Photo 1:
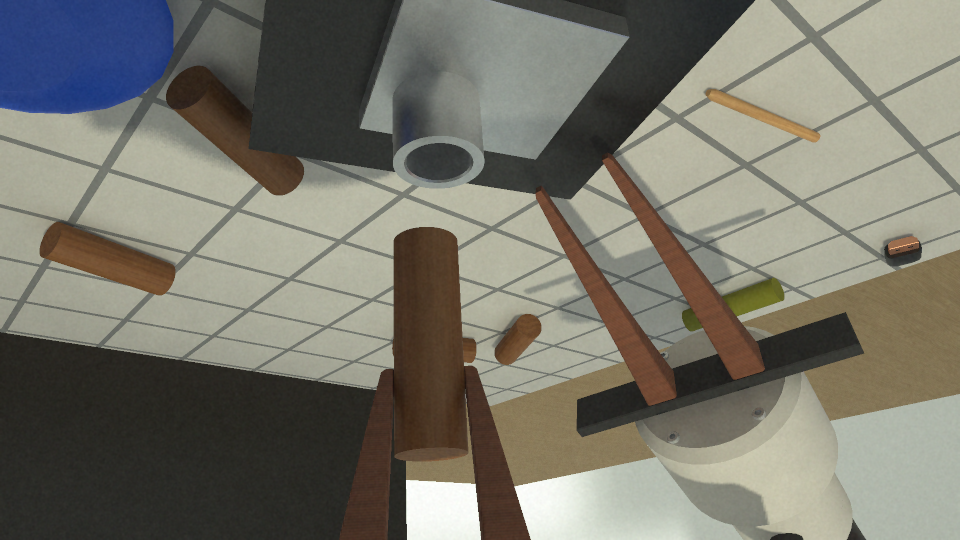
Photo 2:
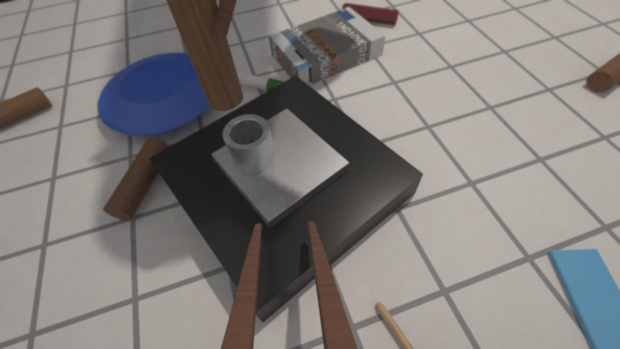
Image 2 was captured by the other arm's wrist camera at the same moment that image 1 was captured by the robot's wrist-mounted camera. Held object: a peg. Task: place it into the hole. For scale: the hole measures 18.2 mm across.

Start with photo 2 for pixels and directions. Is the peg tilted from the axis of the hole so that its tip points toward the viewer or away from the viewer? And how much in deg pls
0.0°
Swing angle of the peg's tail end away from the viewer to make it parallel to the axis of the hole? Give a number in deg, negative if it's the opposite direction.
0.0
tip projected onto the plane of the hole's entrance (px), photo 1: (423, 169)
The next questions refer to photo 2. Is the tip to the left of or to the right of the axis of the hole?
left
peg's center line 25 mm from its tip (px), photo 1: (428, 330)
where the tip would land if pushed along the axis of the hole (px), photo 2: (237, 131)
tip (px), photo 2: (225, 98)
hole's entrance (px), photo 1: (438, 163)
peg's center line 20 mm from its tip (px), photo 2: (213, 63)
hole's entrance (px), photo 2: (246, 131)
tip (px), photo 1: (425, 242)
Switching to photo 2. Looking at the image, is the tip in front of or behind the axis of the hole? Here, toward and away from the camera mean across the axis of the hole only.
behind
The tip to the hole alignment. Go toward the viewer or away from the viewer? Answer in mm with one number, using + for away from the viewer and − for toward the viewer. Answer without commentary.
-2.0
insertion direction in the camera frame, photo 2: [0.05, 0.57, 0.82]
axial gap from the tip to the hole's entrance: 23.4 mm
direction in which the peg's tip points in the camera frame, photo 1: [-0.06, -0.90, 0.43]
